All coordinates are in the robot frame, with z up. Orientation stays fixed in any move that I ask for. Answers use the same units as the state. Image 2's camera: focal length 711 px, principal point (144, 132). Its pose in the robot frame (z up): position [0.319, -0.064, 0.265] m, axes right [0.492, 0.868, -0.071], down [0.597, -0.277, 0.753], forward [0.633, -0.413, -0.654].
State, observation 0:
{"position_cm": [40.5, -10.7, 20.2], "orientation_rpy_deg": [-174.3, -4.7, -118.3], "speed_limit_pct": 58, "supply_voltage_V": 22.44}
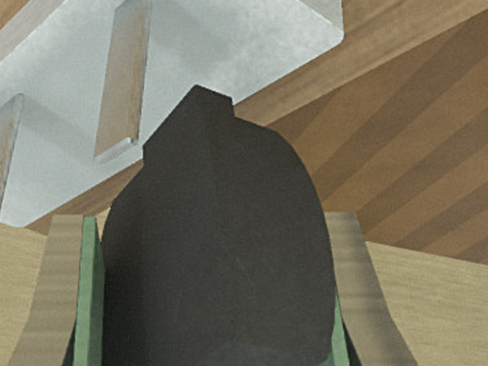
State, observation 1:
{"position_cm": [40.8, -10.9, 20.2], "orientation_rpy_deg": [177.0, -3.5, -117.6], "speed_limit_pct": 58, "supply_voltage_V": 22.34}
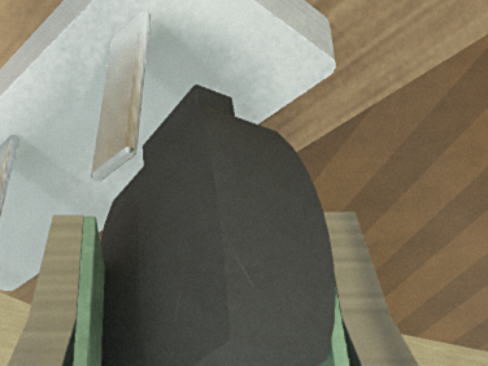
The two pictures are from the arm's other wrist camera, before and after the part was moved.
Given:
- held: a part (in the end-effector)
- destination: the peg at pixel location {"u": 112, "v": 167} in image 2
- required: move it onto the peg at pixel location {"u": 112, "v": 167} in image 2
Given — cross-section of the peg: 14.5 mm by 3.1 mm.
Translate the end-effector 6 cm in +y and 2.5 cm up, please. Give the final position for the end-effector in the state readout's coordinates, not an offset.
[40.8, -4.9, 22.7]

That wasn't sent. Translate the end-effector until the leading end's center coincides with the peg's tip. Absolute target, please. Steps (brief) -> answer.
Now at [40.8, -10.9, 20.2]
Move by [0.9, -2.2, -0.3]
x: 40.8 + 0.9 = 41.7
y: -10.9 - 2.2 = -13.1
z: 20.2 - 0.3 = 19.9
Final answer: [41.7, -13.1, 19.9]

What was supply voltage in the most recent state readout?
22.34 V

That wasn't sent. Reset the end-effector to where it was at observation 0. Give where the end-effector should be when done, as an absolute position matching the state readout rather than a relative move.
[40.5, -10.7, 20.2]
